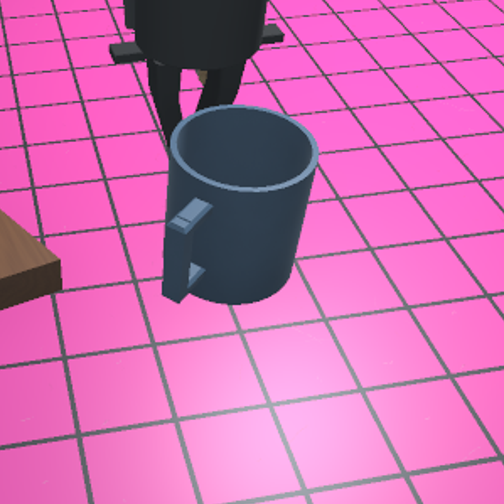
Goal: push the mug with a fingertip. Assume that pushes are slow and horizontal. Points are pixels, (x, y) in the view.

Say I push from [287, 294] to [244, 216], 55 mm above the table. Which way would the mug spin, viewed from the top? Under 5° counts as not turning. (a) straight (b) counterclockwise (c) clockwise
a
